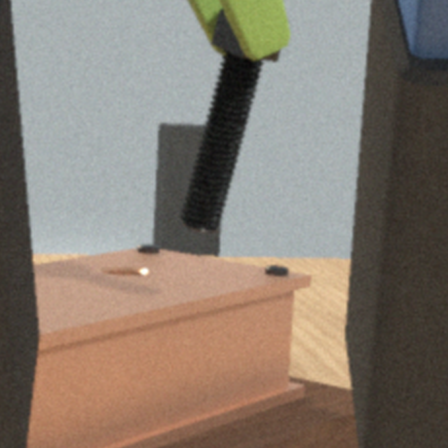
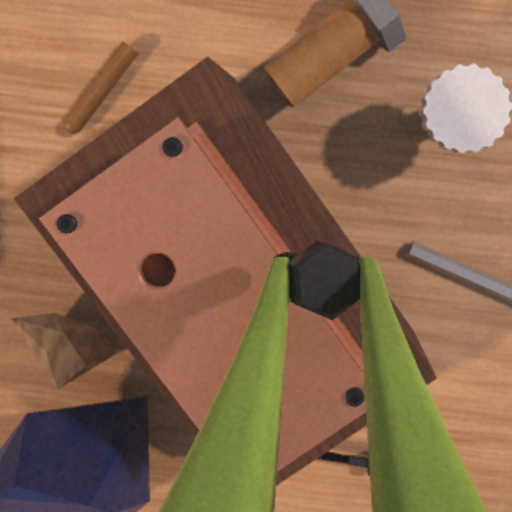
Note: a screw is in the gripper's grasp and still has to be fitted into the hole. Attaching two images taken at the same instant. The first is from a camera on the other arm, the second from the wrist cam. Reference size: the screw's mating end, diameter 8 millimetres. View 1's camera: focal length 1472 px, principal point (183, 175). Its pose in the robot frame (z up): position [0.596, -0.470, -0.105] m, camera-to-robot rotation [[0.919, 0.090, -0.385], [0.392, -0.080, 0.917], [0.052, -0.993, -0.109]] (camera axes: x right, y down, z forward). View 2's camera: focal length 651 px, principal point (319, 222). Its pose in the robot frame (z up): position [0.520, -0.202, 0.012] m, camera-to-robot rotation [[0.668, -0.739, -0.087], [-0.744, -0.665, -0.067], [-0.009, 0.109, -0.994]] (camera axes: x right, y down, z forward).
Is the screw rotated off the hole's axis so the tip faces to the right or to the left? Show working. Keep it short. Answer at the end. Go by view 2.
Tip at (285, 268)
30 mm back along its center line: (313, 276)
If it were straight, that would be at (276, 295)
The difference has a component of 37.1 px to the right
At about 5.05 px/mm, that's 37.1 / 5.05 = 7.3 mm
Its back end leans asin(7.3 / 30) = 14° that way, so its tip points to the left
=> Left

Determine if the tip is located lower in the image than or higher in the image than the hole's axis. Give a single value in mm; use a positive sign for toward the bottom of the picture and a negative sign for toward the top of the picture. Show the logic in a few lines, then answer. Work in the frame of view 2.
Tip at (285, 268), hole at (156, 271)
Gap along the axis ≈ 15.3 mm
Pushed straight in, it lands at (288, 257)
Its miss has a component of 13.4 px toward the top of the picture
Scale that way ≈ 3.69 px/mm
Offset = 13.4 / 3.69 = 3.6 mm
=> -3.6

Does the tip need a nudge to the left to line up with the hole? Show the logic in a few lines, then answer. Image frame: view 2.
Tip at (285, 268), hole at (156, 271)
Gap along the axis ≈ 15.3 mm
Pushed straight in, it lands at (288, 257)
Its miss has a component of 132.2 px to the right
Scale that way ≈ 3.74 px/mm
Offset = 132.2 / 3.74 = 35.3 mm
=> Yes

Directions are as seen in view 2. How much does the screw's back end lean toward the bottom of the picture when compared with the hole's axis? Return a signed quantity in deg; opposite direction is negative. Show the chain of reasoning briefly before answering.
Tip at (285, 268)
30 mm back along its center line: (313, 276)
If it were straight, that would be at (276, 295)
The difference has a component of 17.4 px toward the top of the picture
At about 4.96 px/mm, that's 17.4 / 4.96 = 3.5 mm
Its back end leans asin(3.5 / 30) = 7° that way, so its tip points toward the bottom of the picture
=> -7

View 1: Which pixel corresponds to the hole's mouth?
(123, 271)

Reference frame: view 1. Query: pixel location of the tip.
(199, 225)

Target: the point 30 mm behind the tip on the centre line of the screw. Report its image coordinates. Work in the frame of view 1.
(238, 76)

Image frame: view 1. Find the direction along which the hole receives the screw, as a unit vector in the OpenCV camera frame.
[-0.05, 0.99, 0.11]

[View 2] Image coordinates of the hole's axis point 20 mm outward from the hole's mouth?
(135, 286)

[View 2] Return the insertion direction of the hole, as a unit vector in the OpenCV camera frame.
[0.01, -0.11, 0.99]

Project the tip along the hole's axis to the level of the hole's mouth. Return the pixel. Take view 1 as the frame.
(194, 304)

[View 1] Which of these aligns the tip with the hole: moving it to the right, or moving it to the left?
Left

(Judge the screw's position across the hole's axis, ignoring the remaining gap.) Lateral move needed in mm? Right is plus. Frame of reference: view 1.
-14.6 mm
